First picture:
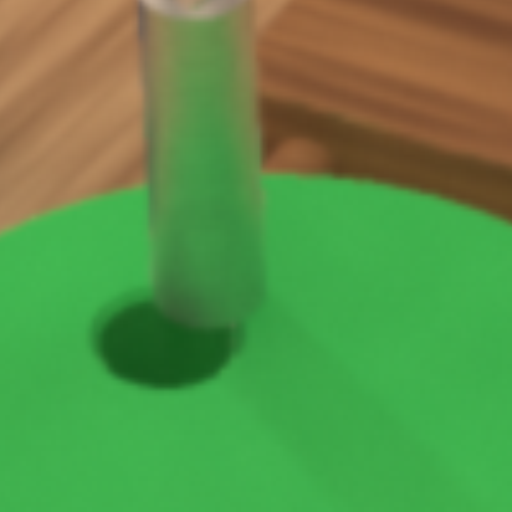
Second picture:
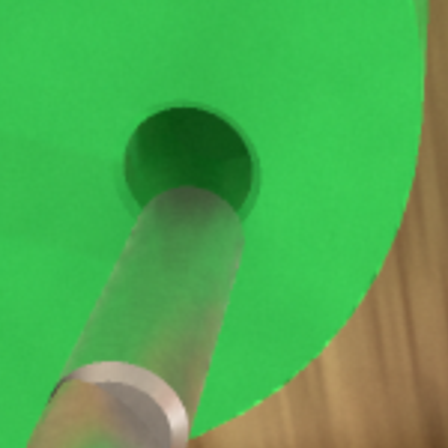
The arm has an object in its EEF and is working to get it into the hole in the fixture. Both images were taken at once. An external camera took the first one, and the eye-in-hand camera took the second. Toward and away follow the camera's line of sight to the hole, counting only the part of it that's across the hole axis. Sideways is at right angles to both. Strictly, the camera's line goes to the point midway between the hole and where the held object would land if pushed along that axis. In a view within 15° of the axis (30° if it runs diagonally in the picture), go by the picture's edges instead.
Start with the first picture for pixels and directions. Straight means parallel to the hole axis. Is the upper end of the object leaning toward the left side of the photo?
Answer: Yes
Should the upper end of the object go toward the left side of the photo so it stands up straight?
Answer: No
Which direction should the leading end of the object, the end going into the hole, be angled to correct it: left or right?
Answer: left
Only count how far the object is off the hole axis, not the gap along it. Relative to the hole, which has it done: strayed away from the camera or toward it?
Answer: away
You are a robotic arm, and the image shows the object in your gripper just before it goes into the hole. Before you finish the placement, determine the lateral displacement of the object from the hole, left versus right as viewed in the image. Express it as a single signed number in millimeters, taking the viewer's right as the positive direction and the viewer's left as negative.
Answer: +4 mm
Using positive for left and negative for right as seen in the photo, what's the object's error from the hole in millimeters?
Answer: -4 mm
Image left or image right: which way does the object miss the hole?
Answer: Image right
